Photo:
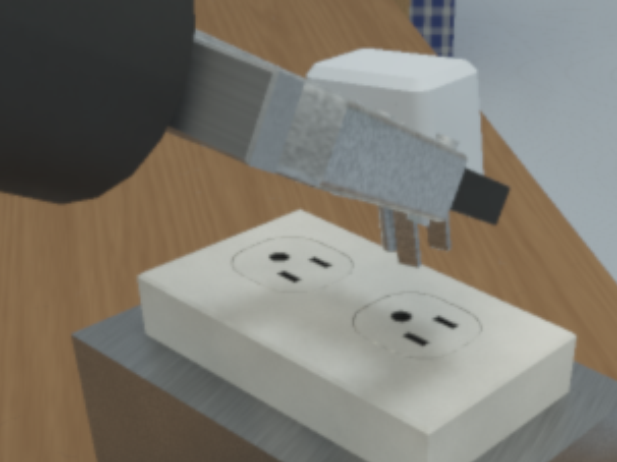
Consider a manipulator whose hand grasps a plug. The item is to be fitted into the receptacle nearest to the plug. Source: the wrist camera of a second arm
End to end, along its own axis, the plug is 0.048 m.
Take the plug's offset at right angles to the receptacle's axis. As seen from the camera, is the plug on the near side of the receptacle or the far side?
near
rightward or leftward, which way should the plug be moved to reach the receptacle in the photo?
rightward
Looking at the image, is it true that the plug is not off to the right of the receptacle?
Yes
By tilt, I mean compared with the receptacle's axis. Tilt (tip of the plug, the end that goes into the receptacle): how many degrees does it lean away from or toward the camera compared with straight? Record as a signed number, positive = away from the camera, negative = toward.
-5.4°
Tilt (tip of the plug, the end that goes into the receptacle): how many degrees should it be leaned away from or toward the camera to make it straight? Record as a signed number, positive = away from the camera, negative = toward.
5.4°
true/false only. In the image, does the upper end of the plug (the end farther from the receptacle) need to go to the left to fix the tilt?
false
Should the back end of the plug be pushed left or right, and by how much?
Right, 6.7°
